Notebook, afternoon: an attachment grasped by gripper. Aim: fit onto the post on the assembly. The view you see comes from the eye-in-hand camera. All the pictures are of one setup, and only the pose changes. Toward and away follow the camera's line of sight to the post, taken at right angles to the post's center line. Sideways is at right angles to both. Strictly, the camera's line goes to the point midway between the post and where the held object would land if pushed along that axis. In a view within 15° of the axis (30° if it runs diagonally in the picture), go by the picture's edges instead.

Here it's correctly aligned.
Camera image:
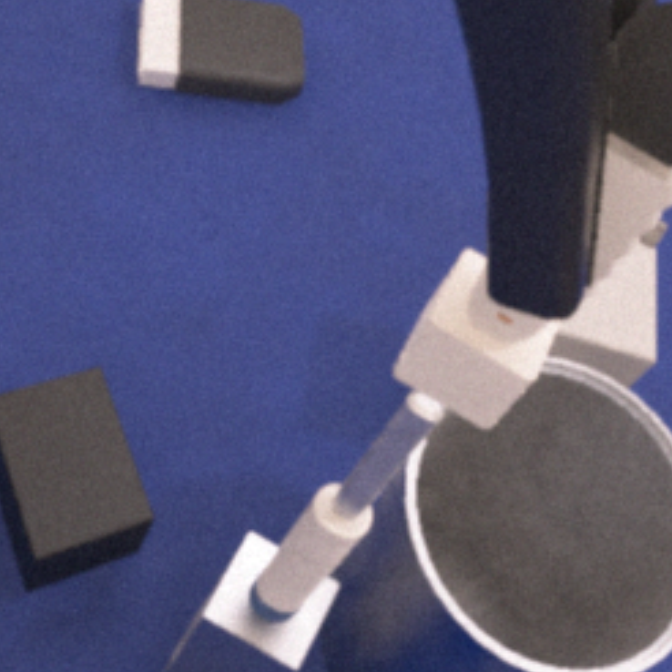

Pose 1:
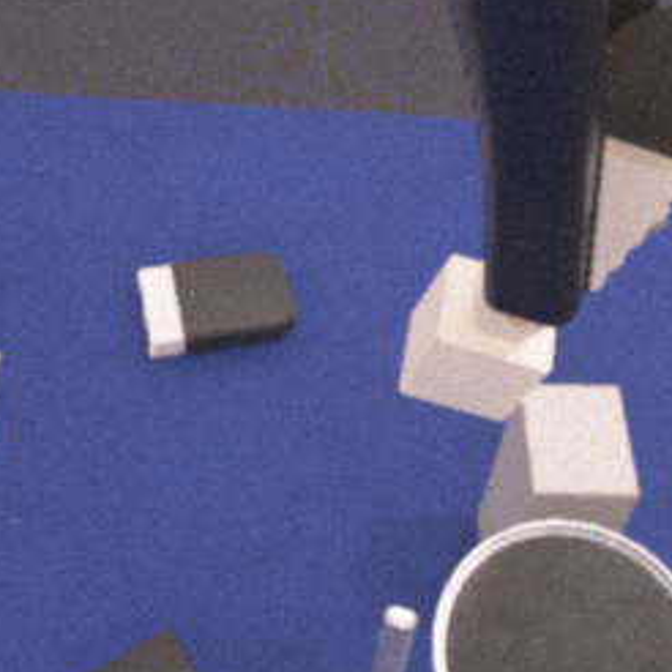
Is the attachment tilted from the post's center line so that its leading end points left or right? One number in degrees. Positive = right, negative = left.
-13
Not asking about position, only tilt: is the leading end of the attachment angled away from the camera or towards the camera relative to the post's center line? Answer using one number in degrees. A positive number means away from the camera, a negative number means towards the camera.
5
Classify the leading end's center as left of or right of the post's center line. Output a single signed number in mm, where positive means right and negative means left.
-1
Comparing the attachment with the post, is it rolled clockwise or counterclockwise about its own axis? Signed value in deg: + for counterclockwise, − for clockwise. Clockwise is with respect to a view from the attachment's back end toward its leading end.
8
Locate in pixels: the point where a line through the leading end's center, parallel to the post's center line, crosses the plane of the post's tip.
[394, 613]

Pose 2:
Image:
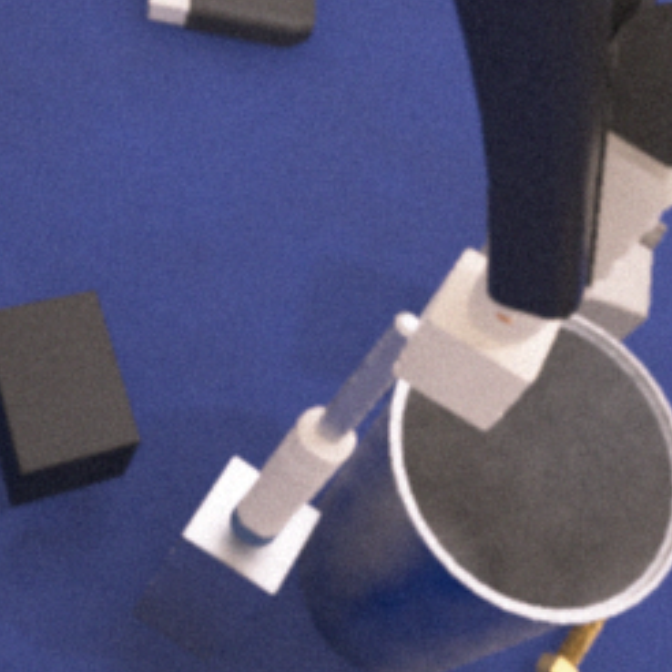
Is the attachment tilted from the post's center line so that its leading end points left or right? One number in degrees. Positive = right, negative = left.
3
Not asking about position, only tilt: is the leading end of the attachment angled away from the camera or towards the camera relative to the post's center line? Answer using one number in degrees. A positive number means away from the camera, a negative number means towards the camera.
-1
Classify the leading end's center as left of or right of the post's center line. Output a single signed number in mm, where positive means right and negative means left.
8
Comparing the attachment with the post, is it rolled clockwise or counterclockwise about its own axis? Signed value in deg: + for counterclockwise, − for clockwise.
1
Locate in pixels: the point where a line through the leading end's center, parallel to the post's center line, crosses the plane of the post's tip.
[437, 388]

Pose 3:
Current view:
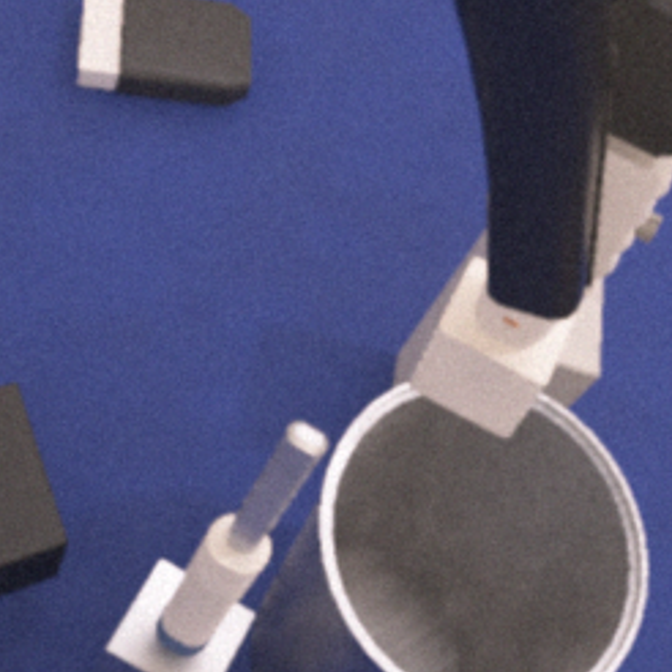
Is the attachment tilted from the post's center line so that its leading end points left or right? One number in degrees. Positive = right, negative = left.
4
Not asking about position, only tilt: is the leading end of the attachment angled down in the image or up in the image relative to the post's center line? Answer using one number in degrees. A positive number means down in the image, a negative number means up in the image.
2
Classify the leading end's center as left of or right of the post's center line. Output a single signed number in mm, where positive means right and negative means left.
19
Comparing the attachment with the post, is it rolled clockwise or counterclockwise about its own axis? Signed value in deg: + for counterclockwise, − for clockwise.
0
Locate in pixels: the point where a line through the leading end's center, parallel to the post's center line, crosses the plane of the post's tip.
[452, 403]

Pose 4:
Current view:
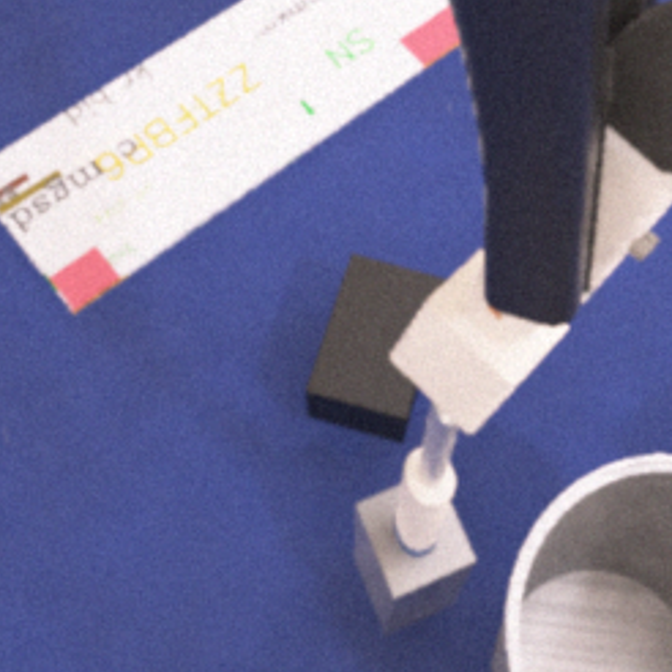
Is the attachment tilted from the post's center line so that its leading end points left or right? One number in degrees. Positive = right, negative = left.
-13
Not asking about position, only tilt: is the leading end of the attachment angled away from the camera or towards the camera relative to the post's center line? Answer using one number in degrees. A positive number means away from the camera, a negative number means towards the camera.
-12
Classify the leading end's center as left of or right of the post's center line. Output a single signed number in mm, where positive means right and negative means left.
0
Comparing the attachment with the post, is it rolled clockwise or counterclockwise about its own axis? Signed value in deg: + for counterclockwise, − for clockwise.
25
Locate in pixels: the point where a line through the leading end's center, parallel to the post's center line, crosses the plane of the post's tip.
[447, 404]

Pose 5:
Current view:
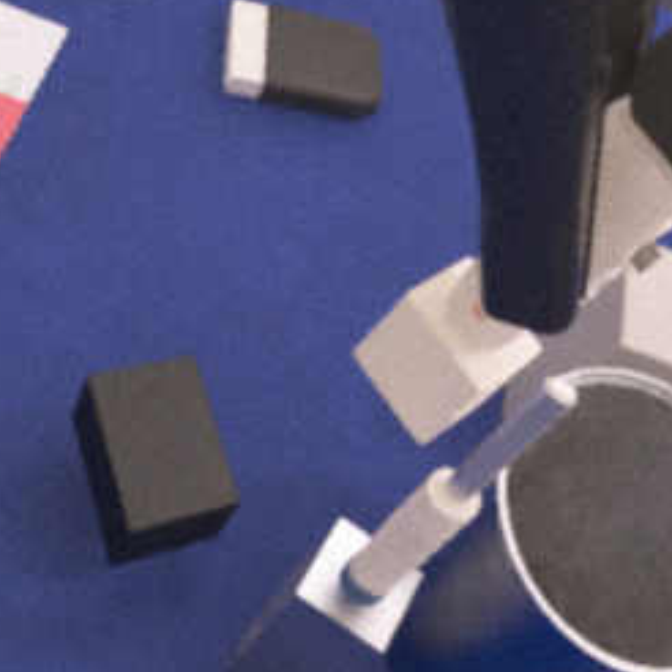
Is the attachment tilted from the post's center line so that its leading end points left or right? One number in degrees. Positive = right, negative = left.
-4
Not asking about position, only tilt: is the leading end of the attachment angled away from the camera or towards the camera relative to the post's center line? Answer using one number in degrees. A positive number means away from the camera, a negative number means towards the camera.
-7
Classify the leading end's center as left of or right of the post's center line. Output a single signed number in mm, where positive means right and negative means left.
-15
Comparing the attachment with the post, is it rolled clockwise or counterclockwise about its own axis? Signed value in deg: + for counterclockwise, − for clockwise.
-20
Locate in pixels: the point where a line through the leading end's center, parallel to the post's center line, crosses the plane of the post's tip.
[382, 419]

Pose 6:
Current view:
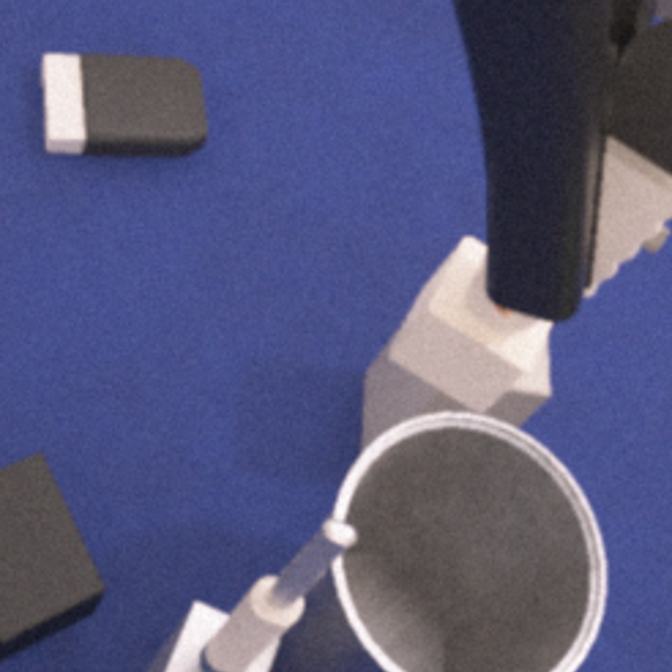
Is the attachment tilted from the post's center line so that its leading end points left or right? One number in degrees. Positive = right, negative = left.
-1
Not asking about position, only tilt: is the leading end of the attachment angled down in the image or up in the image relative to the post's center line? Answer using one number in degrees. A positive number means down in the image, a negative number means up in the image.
-2
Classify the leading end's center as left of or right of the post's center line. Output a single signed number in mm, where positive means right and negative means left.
-1
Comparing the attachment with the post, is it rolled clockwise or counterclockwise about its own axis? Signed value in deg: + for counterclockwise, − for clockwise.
-7
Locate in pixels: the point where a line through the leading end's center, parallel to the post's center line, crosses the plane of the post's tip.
[340, 482]

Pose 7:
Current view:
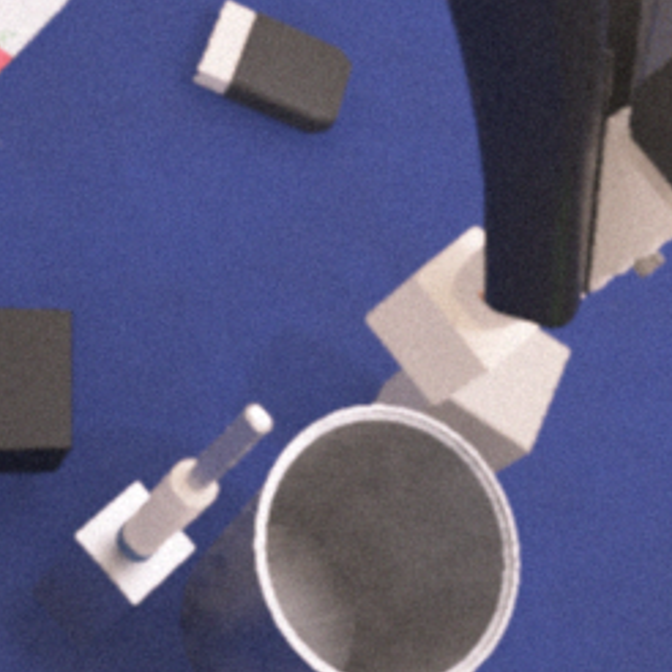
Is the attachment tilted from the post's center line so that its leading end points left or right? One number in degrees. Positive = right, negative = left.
-2
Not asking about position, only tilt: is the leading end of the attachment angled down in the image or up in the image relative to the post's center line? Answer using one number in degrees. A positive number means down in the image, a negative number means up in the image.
-2
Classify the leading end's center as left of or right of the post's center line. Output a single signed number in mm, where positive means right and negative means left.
4
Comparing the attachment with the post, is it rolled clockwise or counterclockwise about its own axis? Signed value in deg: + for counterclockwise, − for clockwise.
-3
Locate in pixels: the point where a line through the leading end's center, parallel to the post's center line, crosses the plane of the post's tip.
[275, 470]
